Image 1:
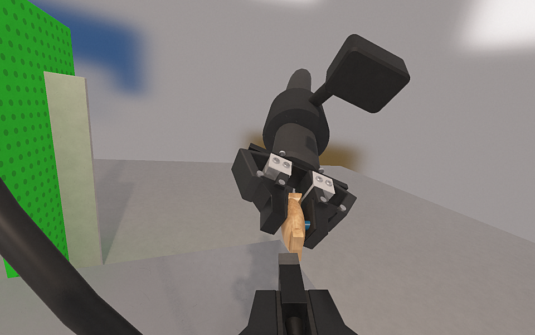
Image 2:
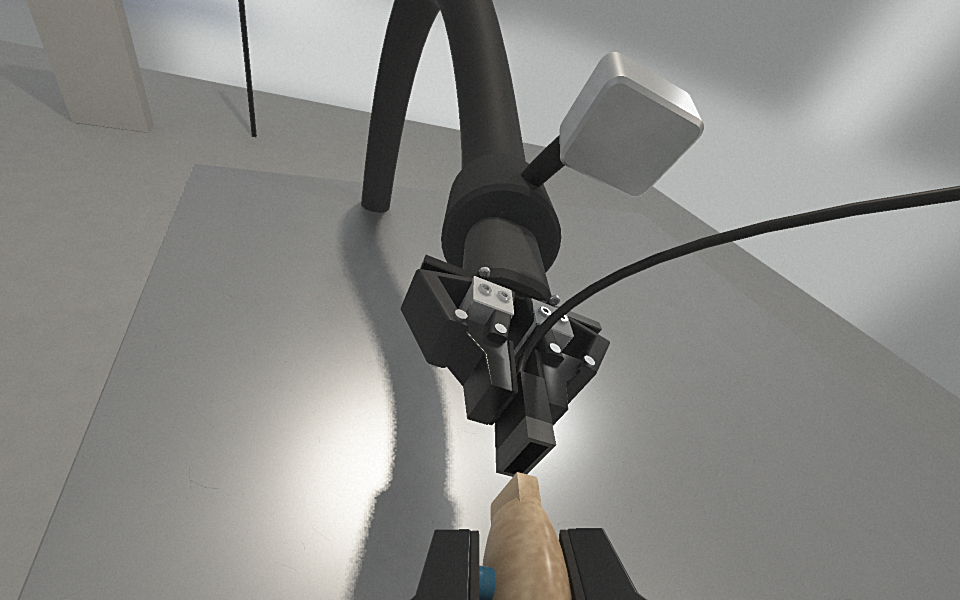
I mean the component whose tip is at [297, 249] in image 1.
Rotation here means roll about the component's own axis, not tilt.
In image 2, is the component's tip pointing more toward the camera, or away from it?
Away
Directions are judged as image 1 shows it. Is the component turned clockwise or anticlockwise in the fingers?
Anticlockwise
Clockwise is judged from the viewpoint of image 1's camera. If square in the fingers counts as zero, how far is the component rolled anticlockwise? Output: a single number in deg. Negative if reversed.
22
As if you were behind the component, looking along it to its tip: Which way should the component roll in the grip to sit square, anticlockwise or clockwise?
Anticlockwise
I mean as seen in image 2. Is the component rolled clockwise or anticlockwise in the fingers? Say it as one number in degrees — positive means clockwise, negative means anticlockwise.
22
